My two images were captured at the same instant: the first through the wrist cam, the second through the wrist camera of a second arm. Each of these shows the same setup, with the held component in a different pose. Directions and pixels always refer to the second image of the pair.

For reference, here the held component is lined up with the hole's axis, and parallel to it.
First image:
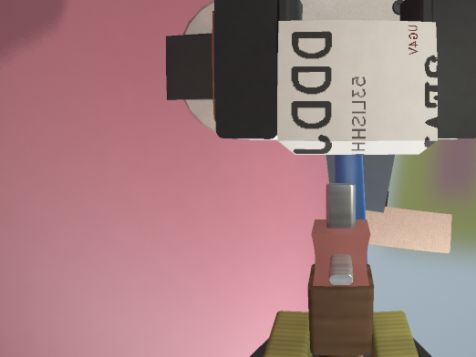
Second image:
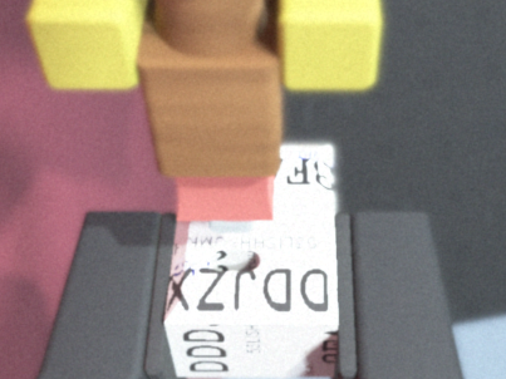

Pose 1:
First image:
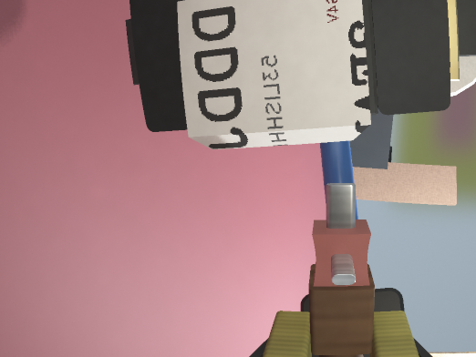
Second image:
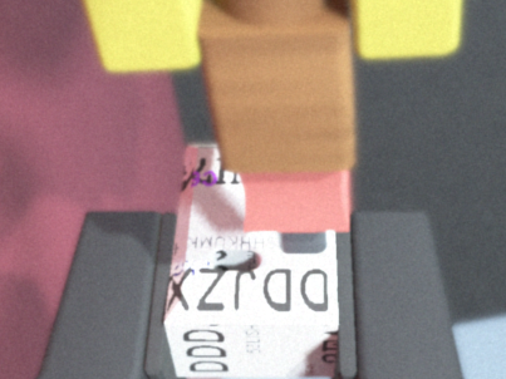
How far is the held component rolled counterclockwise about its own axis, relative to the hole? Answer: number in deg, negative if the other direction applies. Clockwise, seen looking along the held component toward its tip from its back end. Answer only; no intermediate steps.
-2
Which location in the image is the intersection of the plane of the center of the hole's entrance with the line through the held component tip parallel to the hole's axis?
[302, 301]

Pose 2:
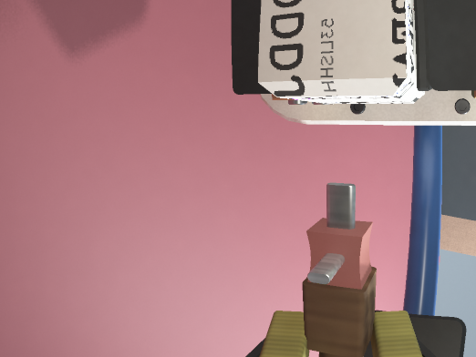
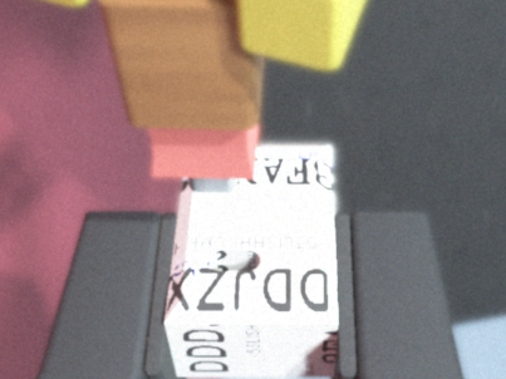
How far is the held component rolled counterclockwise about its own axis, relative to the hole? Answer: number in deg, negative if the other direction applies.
-2
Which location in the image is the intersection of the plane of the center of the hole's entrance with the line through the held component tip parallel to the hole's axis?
[221, 254]

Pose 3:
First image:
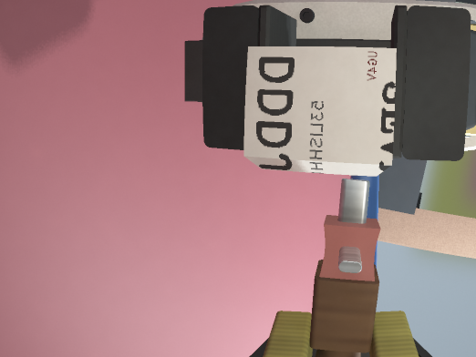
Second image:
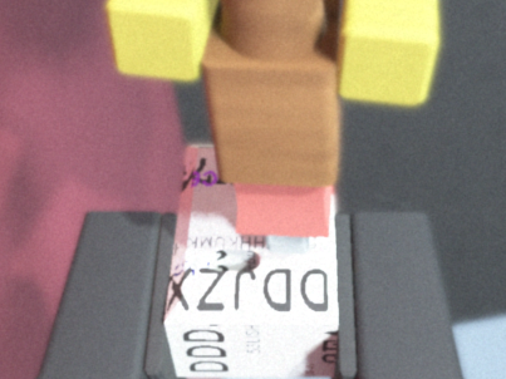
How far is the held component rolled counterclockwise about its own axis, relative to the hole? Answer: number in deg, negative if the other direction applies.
-5
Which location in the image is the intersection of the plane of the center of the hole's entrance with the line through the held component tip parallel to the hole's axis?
[289, 265]
